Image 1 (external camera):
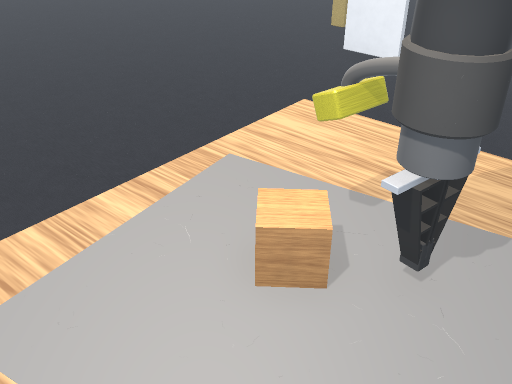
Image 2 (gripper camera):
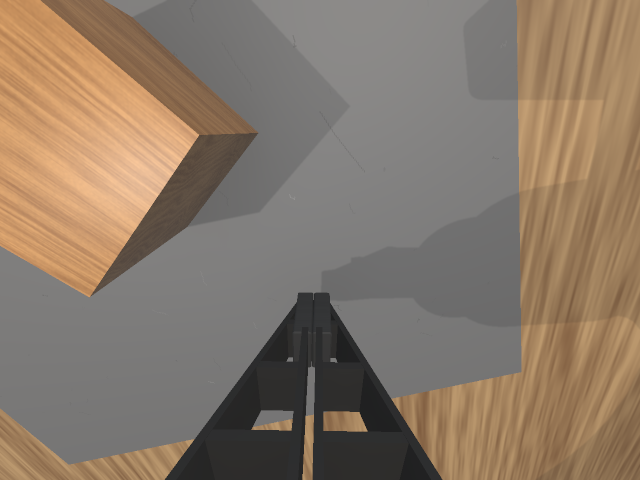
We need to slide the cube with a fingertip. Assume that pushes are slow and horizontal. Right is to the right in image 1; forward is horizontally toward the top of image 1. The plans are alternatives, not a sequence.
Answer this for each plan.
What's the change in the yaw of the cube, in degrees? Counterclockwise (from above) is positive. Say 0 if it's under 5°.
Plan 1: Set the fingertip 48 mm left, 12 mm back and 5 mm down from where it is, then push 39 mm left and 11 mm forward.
-28
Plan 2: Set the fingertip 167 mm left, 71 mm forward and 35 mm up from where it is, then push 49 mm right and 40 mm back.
-7
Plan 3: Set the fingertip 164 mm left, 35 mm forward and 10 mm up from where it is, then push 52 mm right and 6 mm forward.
-41
